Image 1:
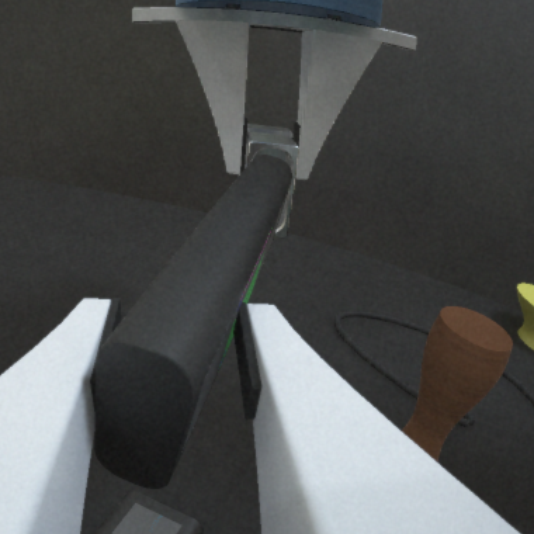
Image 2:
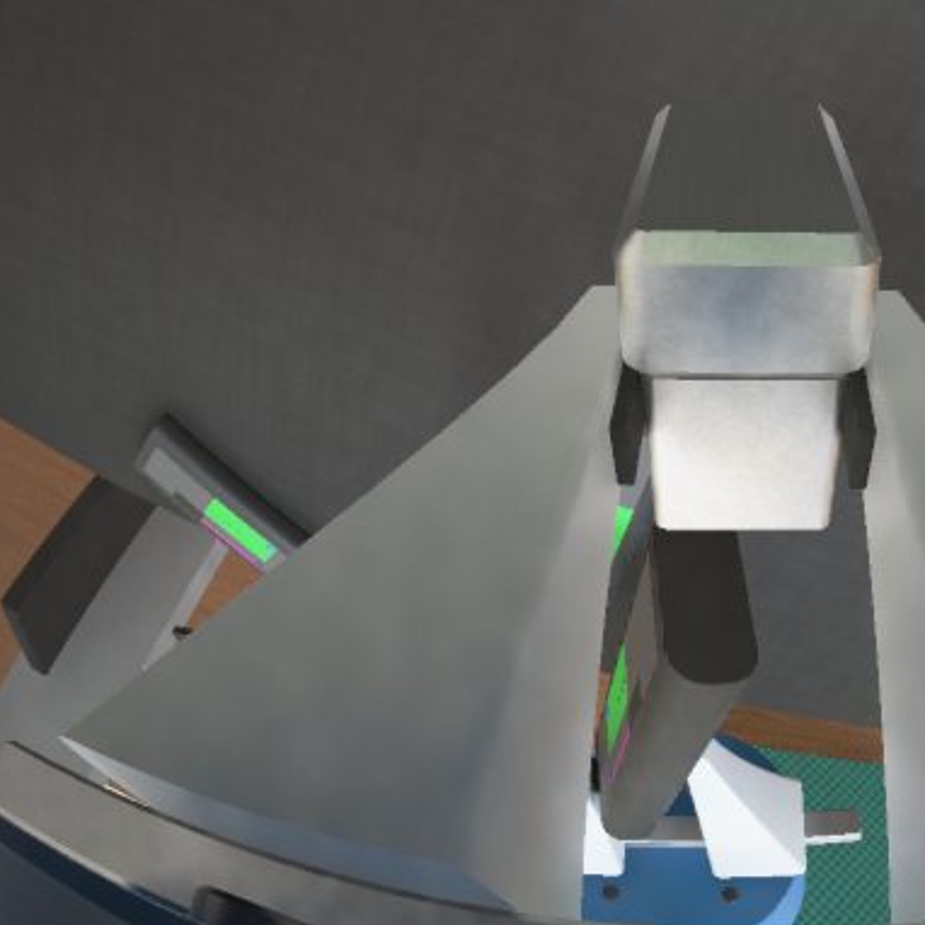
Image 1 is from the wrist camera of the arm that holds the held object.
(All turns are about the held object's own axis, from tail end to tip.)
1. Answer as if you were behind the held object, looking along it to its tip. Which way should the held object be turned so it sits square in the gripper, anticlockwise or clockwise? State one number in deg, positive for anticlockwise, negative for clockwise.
8
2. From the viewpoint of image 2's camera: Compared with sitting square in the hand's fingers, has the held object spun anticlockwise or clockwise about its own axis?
Anticlockwise
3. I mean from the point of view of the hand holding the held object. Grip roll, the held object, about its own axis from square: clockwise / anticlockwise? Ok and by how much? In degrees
8° clockwise
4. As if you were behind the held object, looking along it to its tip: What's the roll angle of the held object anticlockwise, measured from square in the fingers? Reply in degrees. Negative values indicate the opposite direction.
-8
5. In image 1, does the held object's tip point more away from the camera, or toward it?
Away
